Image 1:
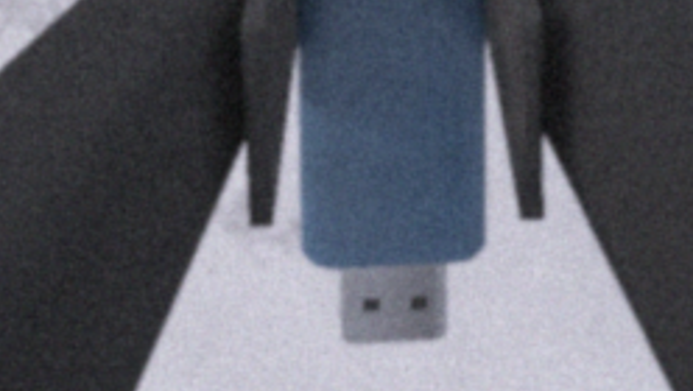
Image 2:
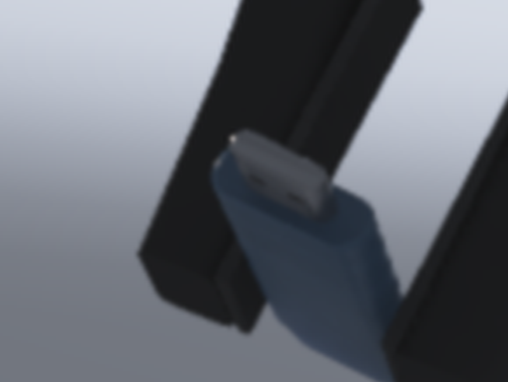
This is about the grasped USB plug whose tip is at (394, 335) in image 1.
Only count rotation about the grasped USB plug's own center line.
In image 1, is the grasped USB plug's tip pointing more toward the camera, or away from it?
away
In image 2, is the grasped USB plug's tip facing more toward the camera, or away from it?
toward
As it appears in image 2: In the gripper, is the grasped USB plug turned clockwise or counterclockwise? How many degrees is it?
5° clockwise
